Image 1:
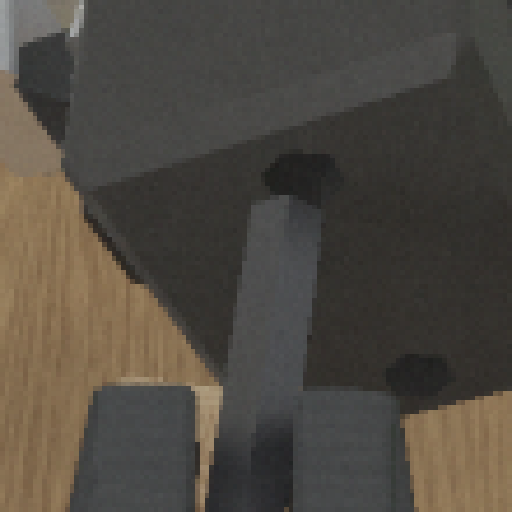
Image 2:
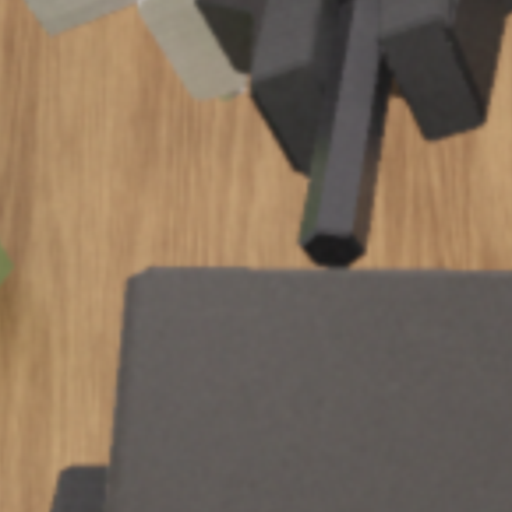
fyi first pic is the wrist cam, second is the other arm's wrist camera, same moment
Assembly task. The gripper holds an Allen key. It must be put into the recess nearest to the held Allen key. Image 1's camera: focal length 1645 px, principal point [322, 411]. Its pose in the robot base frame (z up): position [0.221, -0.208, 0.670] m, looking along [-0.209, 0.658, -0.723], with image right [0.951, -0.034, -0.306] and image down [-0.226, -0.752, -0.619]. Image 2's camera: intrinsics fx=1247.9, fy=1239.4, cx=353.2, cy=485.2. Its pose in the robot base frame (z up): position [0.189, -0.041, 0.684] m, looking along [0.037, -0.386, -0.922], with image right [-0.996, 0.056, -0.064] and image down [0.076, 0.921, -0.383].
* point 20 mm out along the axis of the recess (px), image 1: [302, 364]

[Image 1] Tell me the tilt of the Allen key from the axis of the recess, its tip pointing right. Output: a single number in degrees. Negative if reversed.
5
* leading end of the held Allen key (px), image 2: [331, 251]
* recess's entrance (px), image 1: [304, 180]
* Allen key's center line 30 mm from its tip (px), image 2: [367, 30]
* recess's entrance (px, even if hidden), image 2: [321, 304]
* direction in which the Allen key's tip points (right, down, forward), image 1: [0.10, -0.84, 0.54]
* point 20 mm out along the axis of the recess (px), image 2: [323, 139]

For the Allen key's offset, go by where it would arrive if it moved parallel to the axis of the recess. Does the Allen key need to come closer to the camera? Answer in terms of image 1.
No.

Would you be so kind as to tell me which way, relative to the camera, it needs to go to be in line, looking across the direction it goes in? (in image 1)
Away from the camera

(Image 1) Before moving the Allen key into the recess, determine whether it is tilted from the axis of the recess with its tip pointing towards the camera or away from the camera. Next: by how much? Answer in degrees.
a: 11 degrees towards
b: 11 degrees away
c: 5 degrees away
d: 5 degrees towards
d

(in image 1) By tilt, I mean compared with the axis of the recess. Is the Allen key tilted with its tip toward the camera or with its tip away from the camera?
It's tilted 5° with its tip toward the camera.
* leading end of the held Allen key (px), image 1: [287, 217]
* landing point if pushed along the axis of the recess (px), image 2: [331, 296]
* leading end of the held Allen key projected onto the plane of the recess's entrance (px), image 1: [288, 173]
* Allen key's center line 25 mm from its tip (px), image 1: [250, 480]
